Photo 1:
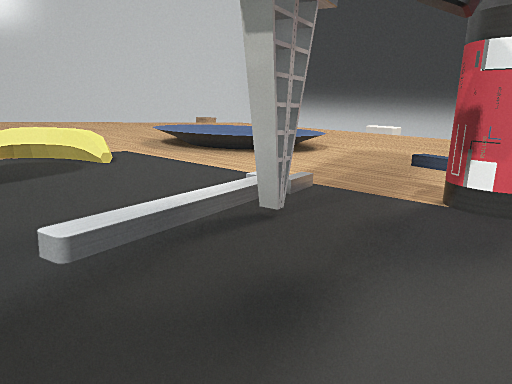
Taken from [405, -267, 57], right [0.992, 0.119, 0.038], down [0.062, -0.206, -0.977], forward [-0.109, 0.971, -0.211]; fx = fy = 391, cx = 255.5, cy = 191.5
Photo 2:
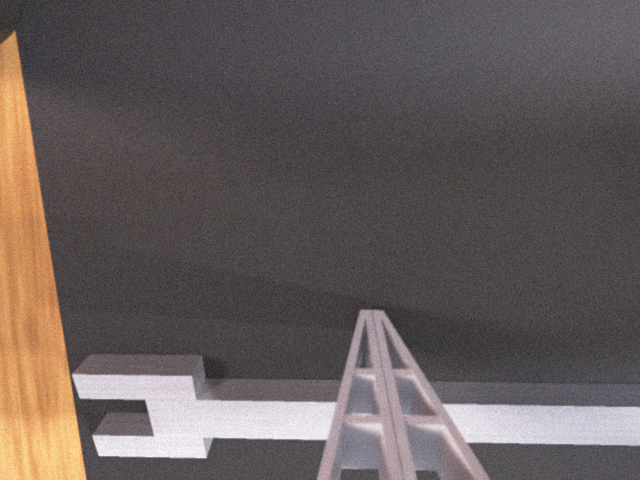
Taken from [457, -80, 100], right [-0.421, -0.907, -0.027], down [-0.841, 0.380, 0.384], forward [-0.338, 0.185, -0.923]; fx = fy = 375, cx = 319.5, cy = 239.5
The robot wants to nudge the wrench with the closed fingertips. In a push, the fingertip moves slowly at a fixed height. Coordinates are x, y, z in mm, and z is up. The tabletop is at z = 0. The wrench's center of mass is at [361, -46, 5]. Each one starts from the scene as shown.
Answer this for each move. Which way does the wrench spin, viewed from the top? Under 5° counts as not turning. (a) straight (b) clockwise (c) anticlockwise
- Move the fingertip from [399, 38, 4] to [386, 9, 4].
a
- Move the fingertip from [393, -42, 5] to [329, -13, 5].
c
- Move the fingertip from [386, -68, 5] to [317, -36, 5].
b
